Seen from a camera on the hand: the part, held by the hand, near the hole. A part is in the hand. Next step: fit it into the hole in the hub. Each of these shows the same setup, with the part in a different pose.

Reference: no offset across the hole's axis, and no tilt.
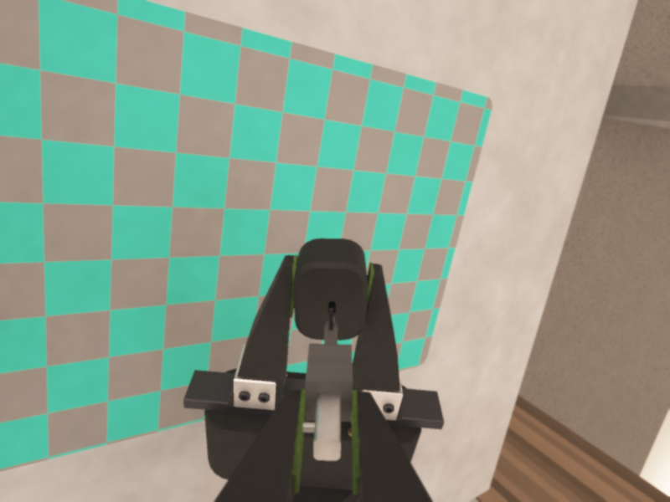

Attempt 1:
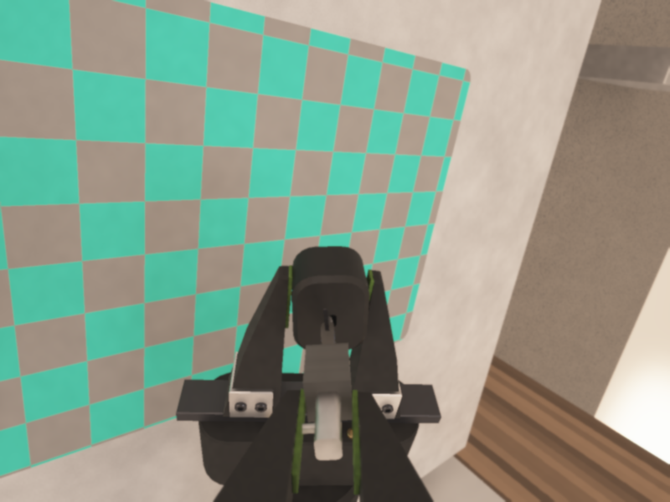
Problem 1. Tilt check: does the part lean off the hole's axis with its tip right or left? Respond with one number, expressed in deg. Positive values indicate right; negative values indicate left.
3
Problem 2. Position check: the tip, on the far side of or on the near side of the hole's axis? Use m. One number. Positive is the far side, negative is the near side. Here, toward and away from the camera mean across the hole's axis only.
-0.0001
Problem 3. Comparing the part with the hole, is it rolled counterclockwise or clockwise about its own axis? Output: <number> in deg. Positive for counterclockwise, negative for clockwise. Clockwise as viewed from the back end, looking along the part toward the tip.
5
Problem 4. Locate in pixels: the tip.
(329, 321)
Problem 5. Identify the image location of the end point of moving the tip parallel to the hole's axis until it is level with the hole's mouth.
(329, 321)
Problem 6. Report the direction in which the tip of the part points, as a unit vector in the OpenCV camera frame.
[-0.01, -0.45, 0.89]

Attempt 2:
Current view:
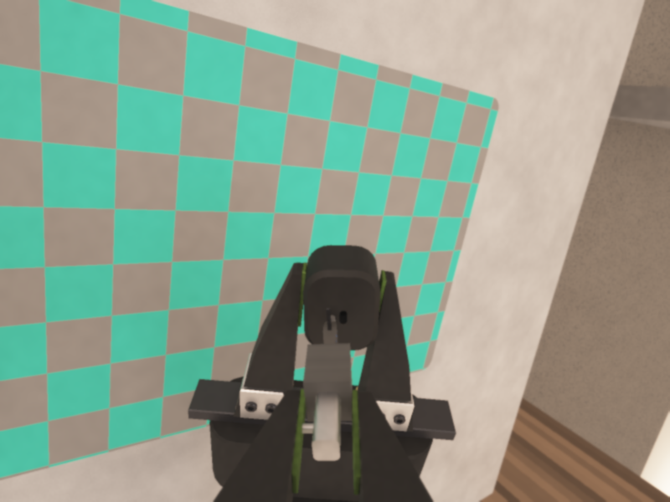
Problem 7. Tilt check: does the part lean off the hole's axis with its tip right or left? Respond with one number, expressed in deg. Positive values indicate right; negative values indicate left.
1
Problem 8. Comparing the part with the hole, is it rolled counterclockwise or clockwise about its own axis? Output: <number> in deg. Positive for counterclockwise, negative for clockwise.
4
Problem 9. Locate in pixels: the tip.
(332, 320)
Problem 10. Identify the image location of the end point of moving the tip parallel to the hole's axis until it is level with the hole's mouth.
(332, 317)
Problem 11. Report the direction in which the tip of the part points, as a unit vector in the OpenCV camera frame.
[0.02, -0.46, 0.89]

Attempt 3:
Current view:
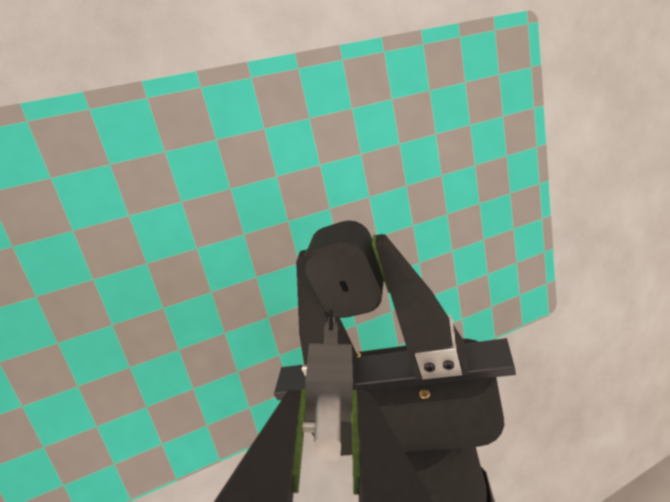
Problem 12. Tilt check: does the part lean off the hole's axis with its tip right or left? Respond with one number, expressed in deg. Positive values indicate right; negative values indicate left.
-7
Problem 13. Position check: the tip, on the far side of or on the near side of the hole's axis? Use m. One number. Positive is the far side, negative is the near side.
-0.0013
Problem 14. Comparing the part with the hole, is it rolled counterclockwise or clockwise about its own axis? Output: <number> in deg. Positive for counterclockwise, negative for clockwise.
-24
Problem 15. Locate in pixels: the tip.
(331, 321)
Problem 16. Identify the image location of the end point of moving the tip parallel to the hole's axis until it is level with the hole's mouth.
(341, 282)
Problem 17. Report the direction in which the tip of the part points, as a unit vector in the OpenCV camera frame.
[0.01, -0.46, 0.89]

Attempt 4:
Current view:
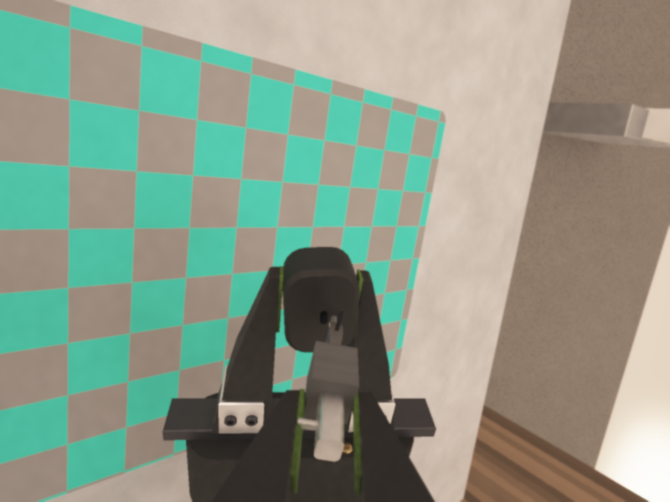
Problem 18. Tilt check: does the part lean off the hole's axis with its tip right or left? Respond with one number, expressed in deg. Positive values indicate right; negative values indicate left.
7
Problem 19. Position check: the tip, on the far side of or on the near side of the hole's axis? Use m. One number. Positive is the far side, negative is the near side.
0.0004
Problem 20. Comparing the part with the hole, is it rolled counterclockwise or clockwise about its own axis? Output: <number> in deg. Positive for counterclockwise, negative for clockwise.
-11
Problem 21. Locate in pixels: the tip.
(332, 321)
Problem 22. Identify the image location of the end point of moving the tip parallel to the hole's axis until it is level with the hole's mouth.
(332, 317)
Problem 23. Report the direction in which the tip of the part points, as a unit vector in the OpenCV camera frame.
[0.01, -0.46, 0.89]

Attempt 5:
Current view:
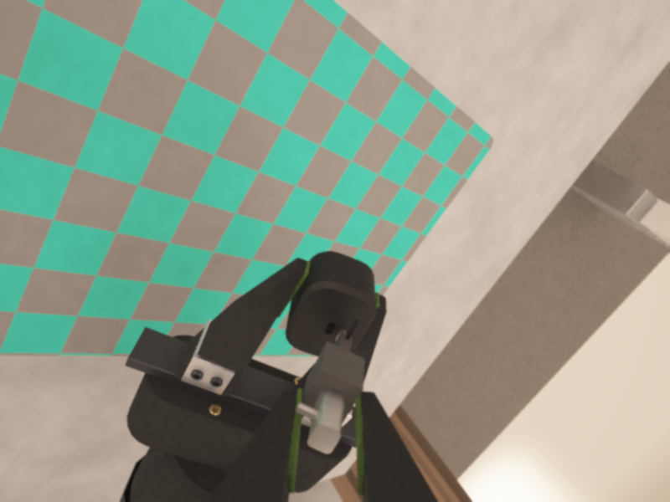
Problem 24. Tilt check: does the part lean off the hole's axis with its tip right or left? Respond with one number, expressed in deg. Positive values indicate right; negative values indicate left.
4
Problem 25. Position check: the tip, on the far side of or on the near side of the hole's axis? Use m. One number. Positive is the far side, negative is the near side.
0.0020
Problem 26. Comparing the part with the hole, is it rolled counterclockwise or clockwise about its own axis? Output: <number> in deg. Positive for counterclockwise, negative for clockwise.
-2
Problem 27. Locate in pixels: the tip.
(340, 334)
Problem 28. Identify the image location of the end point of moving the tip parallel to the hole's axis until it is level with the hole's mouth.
(340, 333)
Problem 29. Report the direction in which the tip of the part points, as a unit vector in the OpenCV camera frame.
[0.09, -0.30, 0.95]
